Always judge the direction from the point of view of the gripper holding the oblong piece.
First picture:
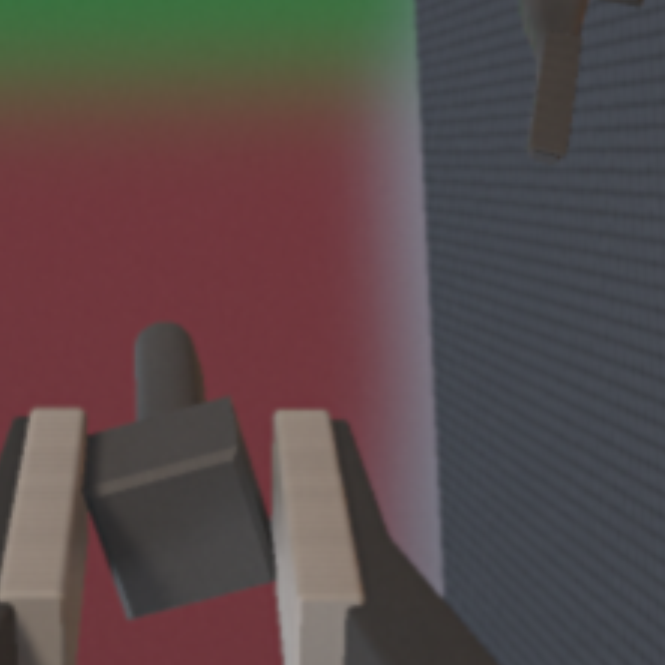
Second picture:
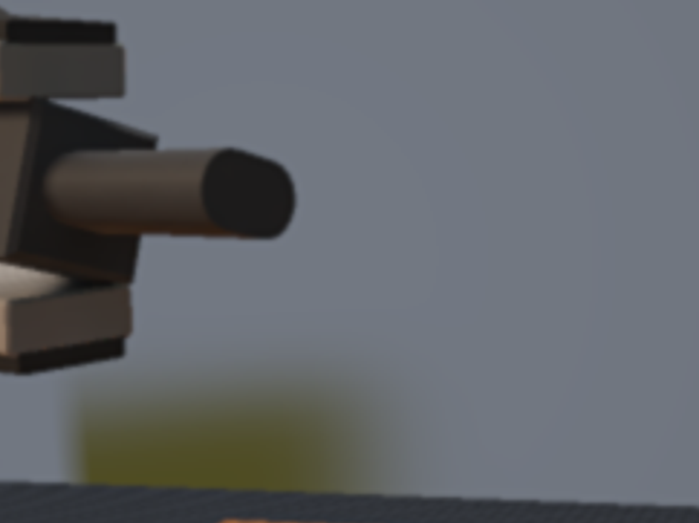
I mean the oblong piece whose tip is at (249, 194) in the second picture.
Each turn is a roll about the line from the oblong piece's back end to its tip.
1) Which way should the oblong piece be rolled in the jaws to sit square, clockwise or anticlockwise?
clockwise
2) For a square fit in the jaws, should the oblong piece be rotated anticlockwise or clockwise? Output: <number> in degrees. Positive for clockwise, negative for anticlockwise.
16
